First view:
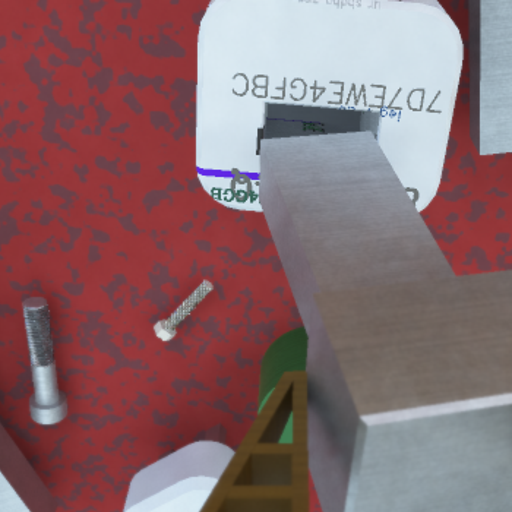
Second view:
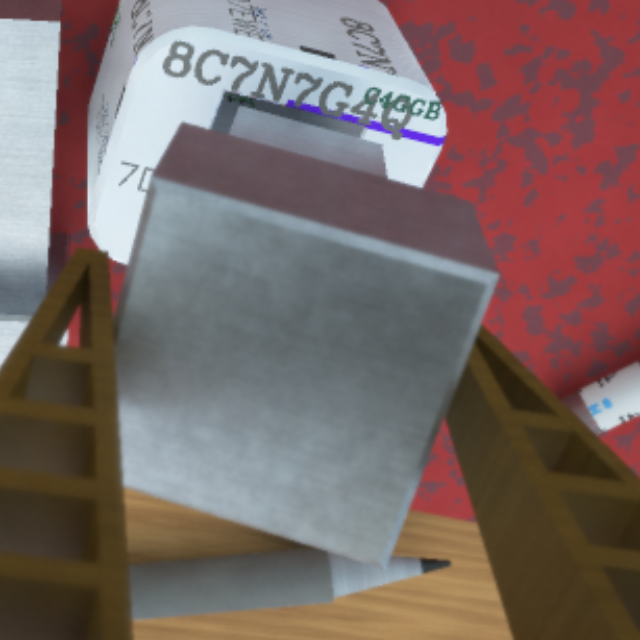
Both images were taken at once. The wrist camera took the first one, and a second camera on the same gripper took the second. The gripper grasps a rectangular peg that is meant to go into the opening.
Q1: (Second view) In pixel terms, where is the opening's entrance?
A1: (279, 150)
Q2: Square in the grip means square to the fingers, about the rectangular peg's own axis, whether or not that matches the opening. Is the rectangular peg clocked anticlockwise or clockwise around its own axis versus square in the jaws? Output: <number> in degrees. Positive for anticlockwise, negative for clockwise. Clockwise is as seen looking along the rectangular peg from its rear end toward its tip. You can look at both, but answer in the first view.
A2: -3.0
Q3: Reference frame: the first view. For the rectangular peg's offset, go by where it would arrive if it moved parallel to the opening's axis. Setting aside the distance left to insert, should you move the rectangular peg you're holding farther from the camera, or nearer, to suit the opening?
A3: Nearer
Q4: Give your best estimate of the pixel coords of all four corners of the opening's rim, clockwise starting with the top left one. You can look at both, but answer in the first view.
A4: (264, 103), (380, 112), (370, 183), (260, 174)
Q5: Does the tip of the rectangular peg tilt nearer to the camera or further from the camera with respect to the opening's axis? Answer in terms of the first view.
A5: nearer
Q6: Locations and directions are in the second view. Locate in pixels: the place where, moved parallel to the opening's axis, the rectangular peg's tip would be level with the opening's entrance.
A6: (289, 142)
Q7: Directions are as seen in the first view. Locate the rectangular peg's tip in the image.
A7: (314, 166)
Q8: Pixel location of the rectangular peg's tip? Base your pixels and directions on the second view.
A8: (297, 166)
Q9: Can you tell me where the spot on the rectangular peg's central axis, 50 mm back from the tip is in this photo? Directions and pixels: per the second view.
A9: (286, 257)
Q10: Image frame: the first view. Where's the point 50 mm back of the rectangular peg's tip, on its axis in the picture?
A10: (380, 307)
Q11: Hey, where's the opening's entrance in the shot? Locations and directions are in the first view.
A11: (319, 144)
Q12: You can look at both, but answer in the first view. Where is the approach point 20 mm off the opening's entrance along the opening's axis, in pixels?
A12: (321, 174)
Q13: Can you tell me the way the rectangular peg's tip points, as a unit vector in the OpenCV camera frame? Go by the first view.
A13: [-0.23, -0.69, 0.69]
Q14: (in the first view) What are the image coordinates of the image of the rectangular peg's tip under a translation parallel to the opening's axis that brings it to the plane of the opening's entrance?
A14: (313, 152)
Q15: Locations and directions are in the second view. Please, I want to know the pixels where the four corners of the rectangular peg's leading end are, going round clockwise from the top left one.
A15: (239, 105), (382, 144), (354, 227), (215, 188)
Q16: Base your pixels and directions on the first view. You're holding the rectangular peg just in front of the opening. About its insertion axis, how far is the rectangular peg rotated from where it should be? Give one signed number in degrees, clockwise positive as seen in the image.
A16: -3.3°
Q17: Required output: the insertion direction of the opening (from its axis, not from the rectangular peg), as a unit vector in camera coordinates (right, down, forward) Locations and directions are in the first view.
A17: [0.00, -0.54, 0.84]
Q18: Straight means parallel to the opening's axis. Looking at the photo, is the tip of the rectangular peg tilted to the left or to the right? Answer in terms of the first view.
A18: To the left.
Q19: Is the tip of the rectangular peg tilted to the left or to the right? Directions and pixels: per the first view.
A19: The tip is tilted to the left.
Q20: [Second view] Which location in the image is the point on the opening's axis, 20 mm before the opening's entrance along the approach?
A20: (295, 206)
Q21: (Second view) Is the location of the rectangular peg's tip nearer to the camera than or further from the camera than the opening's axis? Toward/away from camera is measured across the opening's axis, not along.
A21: nearer
